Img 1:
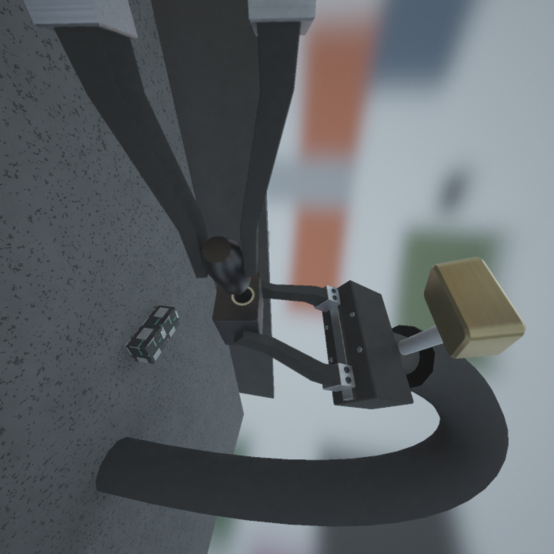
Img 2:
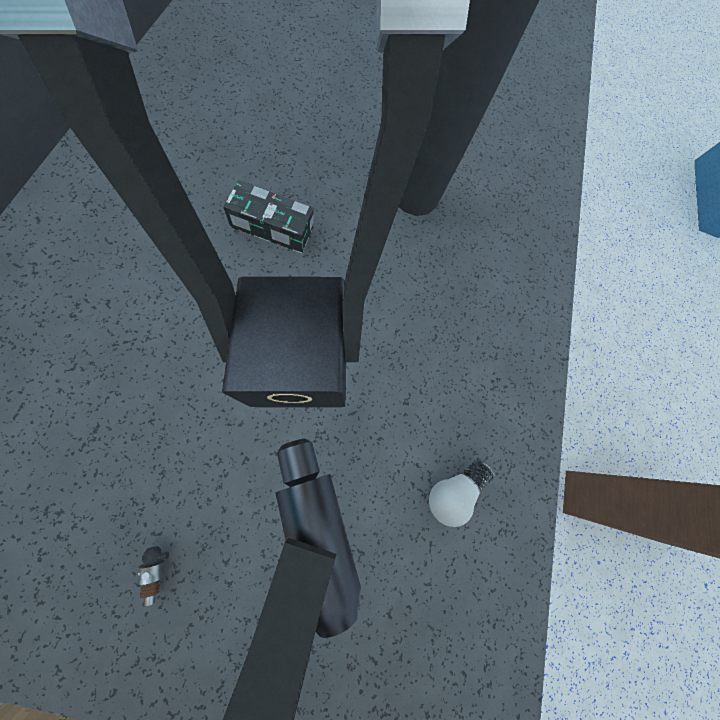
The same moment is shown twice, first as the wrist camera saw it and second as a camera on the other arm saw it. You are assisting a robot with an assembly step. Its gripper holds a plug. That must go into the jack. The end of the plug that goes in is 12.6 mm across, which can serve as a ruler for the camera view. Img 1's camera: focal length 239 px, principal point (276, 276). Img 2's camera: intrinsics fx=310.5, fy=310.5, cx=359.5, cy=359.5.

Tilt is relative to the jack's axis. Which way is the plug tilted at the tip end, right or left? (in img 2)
Left
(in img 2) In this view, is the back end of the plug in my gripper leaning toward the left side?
No
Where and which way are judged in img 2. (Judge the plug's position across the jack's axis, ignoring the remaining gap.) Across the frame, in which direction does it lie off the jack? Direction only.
right
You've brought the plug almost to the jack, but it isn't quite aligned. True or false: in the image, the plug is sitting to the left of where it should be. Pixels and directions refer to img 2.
False
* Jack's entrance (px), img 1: (242, 295)
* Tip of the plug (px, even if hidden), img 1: (238, 285)
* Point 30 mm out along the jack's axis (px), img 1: (236, 269)
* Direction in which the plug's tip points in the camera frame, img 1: [0.01, 0.31, 0.95]
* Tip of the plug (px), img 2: (293, 442)
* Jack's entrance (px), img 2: (289, 398)
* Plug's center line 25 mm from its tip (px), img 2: (311, 516)
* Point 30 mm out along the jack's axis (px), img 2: (283, 486)
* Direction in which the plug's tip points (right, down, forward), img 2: [-0.30, -0.91, 0.29]
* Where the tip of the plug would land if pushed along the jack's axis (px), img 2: (296, 398)
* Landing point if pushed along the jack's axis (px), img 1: (241, 297)
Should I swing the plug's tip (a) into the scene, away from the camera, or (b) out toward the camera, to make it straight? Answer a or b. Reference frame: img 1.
b
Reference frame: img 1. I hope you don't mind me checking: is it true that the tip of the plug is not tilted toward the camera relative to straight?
Yes
